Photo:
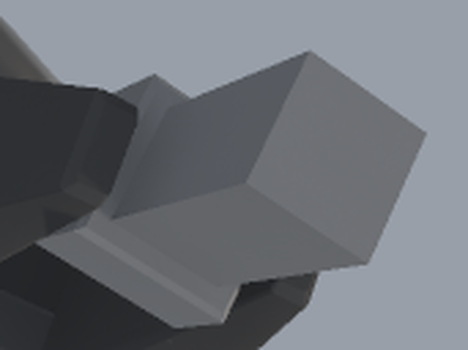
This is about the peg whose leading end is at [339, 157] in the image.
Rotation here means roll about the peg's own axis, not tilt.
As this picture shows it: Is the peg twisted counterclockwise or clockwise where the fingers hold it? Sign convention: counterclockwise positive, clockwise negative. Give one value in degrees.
-6

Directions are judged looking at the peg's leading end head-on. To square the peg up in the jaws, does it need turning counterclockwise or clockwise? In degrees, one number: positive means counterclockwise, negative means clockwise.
6

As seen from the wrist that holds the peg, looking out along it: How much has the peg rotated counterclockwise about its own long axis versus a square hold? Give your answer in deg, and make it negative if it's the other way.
6
